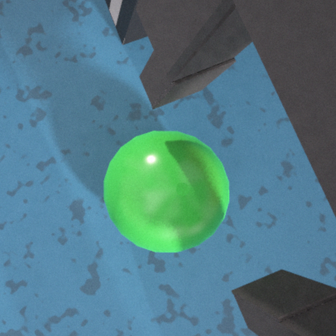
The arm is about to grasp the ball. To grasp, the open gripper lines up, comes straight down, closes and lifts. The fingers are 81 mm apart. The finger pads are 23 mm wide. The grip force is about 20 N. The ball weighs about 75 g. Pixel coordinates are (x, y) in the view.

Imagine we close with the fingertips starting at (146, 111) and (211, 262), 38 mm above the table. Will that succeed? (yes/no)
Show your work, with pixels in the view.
Way in: clear.
The fingers overlap it by 24 mm from their tips.
Width at the pads: 59 mm
Once gripped, the pads press on it about 10° from head-on.
Weight: about 75 g
Center of mass: (163, 190), 6 mm horizontally from the middle of where it's gripped
The pads can hold that.
Answer: yes
